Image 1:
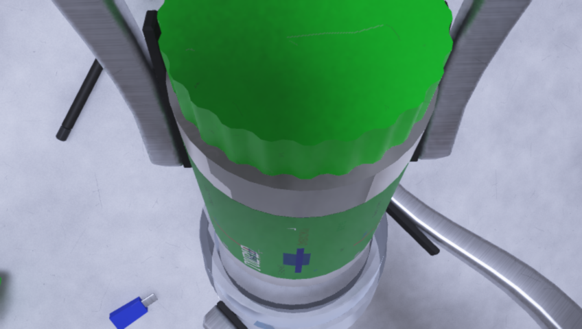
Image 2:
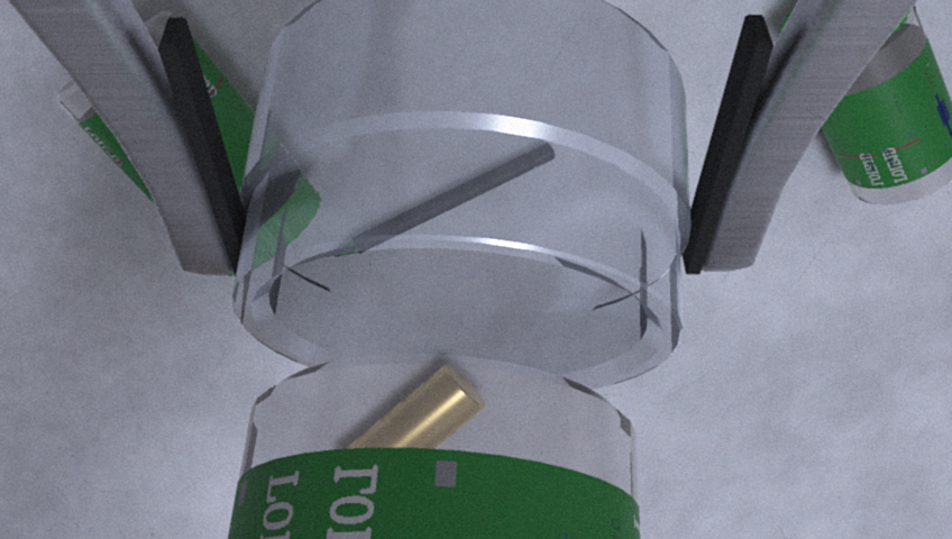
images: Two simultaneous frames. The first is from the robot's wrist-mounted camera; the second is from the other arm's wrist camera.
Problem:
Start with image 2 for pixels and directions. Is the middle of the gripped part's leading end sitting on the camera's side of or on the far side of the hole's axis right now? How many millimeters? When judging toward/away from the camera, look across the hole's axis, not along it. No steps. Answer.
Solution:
camera's side, 0.2 mm
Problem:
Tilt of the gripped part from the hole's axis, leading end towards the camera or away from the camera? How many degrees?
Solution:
away, 4.0°
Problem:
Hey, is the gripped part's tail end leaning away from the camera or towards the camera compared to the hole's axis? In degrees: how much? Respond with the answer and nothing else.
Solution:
towards, 4.0°
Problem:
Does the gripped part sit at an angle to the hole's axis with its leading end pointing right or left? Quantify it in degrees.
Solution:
left, 0.3°
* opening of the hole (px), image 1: (293, 222)
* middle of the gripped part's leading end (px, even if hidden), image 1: (294, 206)
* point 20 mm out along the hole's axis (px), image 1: (291, 196)
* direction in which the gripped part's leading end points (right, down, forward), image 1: [-0.02, 0.42, 0.91]
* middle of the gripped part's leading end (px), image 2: (445, 421)
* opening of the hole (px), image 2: (456, 336)
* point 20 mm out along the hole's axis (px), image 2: (445, 481)
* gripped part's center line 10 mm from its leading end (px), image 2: (439, 497)
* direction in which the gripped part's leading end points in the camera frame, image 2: [0.05, -0.88, 0.47]
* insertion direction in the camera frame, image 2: [0.06, -0.91, 0.41]
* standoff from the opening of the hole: 12.2 mm
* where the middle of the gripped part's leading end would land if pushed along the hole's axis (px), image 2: (451, 335)
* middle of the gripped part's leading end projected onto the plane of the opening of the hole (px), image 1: (295, 221)
